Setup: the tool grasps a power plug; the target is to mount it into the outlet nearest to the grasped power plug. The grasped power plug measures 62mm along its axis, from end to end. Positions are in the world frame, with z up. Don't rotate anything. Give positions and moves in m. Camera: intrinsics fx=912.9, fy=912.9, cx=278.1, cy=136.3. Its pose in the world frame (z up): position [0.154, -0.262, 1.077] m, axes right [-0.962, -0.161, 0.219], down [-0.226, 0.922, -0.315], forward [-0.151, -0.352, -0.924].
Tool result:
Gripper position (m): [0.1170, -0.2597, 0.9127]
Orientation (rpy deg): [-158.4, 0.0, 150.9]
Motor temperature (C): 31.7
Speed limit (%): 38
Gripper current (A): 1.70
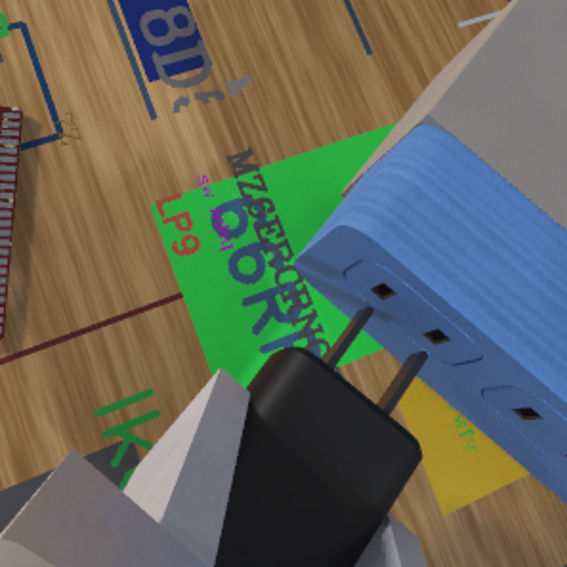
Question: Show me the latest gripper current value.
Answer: 1.70 A

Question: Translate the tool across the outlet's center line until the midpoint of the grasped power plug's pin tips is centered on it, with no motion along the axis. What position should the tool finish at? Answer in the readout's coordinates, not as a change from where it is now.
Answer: [0.1171, -0.2598, 0.9159]
